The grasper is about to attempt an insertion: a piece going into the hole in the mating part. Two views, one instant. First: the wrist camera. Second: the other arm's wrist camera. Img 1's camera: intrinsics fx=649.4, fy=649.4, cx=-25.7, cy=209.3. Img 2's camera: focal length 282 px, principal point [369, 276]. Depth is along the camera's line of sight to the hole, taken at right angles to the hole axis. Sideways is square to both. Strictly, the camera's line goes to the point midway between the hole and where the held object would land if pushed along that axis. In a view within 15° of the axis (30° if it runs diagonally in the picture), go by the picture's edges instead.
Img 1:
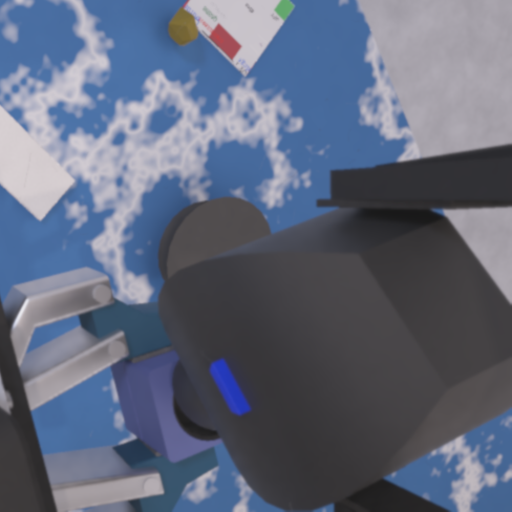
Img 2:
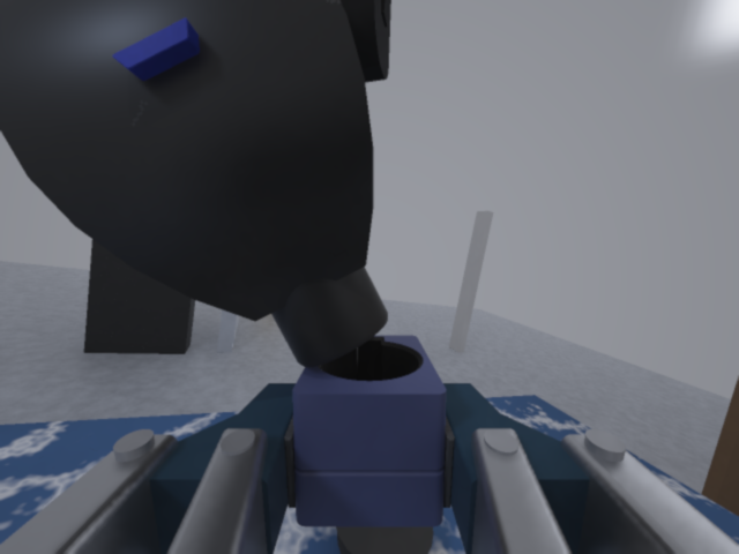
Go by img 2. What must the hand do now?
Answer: Tilt the piece's rear end 27° to the right, pivoting on its tip. Roll it 2° clockwise, as seen from its rear end. Move the piece 5.0 mm to the right and 2.4 mm away from the viewer. Then guide it straight in.

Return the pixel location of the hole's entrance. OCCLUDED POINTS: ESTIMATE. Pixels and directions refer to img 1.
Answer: [211, 397]

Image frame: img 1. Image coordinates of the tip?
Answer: [209, 388]

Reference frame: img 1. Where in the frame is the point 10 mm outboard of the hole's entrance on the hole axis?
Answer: [236, 409]

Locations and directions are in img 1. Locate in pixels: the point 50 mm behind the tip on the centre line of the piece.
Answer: [329, 342]

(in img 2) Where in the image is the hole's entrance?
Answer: [369, 356]

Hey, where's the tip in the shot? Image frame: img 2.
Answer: [345, 339]

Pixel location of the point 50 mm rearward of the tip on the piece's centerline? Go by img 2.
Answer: [225, 109]

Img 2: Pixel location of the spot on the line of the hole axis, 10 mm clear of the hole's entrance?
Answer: [369, 311]

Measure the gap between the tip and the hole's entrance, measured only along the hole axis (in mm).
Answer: 4.7 mm

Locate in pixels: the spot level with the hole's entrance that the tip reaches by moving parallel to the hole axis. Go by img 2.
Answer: [345, 361]

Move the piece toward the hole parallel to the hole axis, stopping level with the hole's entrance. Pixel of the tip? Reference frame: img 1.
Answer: [198, 383]
